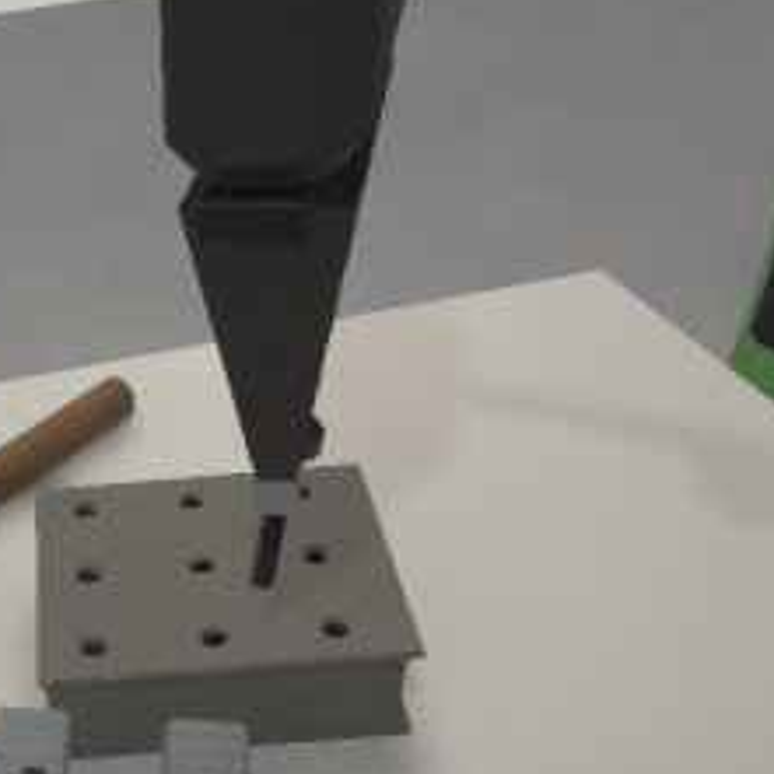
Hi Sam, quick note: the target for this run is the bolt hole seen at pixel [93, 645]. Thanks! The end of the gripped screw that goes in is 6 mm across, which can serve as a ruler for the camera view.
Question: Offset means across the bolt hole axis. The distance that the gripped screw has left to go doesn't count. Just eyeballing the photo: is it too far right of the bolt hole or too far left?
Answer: It's too far right.

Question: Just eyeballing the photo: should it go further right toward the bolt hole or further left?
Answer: It should go further left.

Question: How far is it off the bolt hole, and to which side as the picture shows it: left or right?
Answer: 43 mm to the right

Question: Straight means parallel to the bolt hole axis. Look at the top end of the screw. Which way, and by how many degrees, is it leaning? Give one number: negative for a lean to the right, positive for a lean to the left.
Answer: -7°

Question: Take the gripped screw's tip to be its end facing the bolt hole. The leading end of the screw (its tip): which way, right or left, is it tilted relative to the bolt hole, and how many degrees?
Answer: Left, 7°

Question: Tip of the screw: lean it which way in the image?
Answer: Right
